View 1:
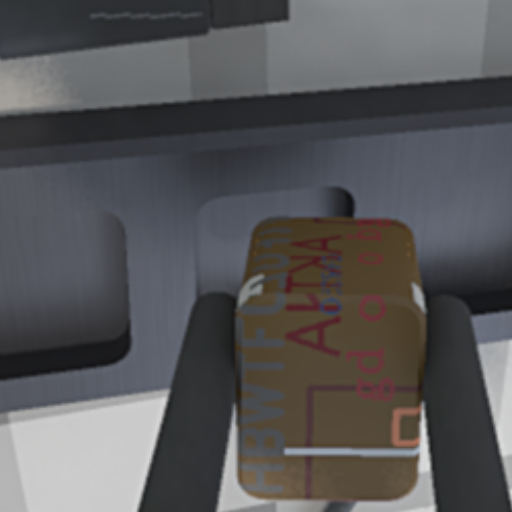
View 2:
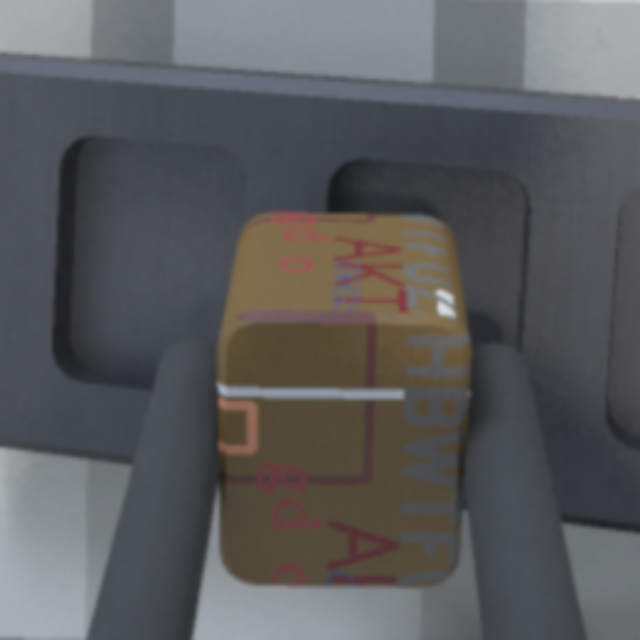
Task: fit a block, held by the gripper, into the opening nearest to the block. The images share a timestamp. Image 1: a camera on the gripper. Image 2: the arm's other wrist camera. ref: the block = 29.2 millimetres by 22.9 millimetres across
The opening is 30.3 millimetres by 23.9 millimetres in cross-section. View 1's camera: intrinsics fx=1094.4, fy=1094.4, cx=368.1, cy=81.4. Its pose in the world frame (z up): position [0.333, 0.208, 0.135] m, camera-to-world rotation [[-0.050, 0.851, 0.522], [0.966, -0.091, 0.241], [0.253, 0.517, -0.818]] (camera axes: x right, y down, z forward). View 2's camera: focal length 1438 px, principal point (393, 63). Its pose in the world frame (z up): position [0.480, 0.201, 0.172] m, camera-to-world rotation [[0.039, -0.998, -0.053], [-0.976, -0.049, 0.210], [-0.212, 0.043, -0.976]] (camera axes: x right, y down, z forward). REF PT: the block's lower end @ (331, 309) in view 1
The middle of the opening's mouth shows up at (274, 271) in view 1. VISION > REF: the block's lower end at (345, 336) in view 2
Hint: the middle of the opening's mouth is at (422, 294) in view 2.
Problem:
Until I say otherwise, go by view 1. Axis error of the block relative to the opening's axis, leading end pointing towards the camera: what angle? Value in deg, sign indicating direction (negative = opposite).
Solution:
-17
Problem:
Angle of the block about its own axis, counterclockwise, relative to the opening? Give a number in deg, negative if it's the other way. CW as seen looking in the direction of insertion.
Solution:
0
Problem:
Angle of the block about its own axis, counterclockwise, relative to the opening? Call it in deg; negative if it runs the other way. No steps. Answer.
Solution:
0
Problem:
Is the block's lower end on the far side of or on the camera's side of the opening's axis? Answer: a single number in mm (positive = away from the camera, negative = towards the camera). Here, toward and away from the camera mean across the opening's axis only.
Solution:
-1.1
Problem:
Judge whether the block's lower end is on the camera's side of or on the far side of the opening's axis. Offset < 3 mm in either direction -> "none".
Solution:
none
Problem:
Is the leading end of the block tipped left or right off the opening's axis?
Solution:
right
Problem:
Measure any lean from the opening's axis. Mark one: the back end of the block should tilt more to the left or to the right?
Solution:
right
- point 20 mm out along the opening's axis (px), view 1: (301, 367)
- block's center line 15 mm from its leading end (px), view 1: (330, 366)
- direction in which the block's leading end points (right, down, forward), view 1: [-0.02, -0.30, 0.95]
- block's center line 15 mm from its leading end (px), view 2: (343, 409)
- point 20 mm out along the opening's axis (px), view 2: (384, 334)
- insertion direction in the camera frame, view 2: [0.21, -0.04, 0.98]
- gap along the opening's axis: 12.3 mm
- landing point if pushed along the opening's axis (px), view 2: (371, 312)
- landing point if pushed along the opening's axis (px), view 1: (313, 253)
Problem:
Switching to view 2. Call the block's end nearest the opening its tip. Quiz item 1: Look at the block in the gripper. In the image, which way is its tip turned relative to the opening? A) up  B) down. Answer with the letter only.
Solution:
A
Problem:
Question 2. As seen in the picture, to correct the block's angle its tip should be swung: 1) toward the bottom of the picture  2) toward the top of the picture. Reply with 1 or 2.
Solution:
1
